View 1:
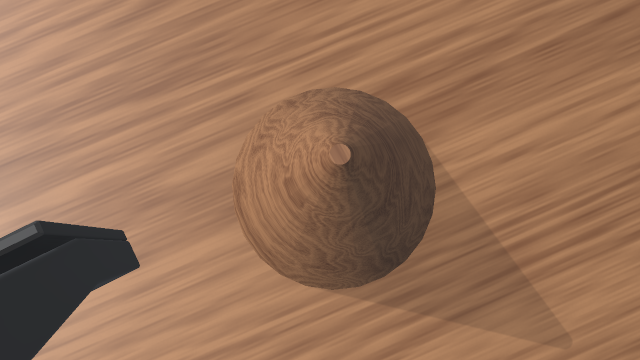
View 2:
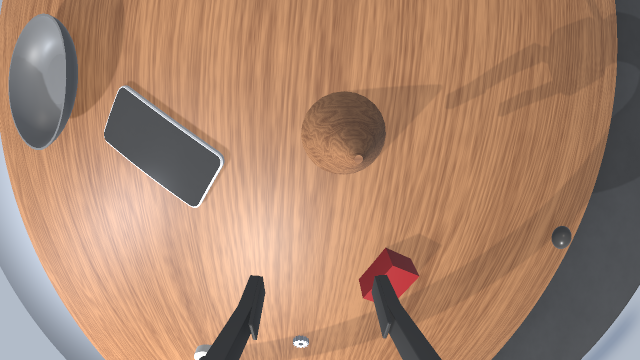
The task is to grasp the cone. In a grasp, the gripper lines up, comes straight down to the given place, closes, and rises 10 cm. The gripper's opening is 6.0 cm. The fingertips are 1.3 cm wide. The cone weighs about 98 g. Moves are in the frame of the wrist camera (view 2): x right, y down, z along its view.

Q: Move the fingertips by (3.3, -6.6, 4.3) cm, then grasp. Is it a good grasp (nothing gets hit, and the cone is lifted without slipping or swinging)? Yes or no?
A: No

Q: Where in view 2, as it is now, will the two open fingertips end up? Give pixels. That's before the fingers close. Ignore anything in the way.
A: (323, 167) and (407, 169)

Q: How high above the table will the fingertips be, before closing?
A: 8.2 cm

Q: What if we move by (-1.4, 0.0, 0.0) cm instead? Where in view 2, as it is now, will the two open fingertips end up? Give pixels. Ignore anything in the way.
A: (240, 282) and (348, 285)
